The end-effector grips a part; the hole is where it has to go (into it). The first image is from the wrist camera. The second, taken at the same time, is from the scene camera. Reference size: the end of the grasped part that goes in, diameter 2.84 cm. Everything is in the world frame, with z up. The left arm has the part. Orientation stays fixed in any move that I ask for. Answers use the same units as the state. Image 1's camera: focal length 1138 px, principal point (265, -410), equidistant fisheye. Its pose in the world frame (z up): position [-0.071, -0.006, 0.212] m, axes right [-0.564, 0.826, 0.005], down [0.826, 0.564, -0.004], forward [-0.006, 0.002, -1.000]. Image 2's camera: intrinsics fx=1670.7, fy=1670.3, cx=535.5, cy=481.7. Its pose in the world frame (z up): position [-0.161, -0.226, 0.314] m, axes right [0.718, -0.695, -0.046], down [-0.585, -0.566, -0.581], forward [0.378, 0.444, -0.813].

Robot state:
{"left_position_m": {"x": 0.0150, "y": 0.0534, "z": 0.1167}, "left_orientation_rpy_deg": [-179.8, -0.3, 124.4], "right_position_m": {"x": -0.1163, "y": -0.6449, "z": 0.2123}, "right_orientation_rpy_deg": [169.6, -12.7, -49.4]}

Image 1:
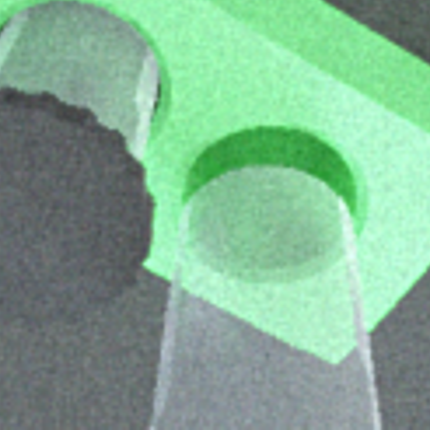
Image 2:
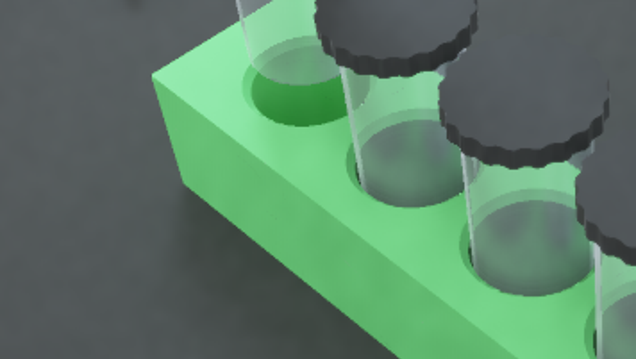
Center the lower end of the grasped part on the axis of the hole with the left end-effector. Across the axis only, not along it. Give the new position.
{"x": 0.0144, "y": 0.0539, "z": 0.1167}

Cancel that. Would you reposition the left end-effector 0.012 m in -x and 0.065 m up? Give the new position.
{"x": 0.0030, "y": 0.0534, "z": 0.1817}

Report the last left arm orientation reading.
[-179.8, -0.3, 124.4]
